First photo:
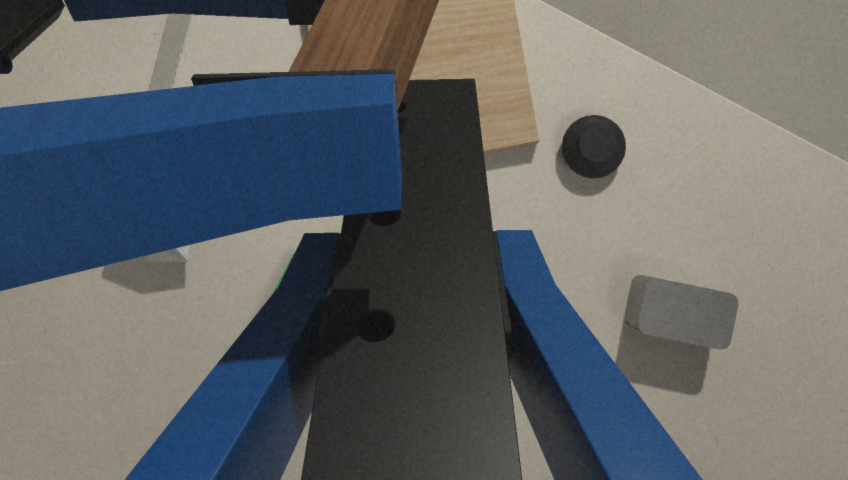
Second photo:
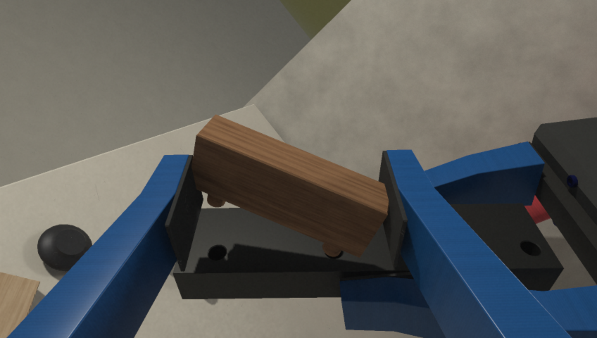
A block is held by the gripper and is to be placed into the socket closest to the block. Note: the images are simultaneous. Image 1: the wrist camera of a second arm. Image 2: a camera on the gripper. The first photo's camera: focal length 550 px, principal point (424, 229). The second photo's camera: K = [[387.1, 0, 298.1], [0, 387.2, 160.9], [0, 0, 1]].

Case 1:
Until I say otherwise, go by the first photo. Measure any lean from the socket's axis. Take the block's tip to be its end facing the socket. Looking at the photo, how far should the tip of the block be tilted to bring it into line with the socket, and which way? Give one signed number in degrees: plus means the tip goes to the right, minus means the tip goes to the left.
-3°
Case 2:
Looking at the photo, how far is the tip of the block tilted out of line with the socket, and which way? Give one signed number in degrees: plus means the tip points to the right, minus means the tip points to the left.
3°
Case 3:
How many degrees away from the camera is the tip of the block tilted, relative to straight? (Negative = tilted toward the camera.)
17°
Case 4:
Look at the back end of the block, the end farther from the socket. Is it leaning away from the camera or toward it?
Toward it
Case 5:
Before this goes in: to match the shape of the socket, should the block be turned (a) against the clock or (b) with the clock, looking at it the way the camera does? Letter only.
a
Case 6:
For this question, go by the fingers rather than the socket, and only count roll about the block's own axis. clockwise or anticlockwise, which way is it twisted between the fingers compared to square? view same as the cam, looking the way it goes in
clockwise
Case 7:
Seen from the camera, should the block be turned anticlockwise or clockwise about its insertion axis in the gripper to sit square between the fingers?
Anticlockwise
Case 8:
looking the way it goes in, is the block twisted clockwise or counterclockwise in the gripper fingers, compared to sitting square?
clockwise
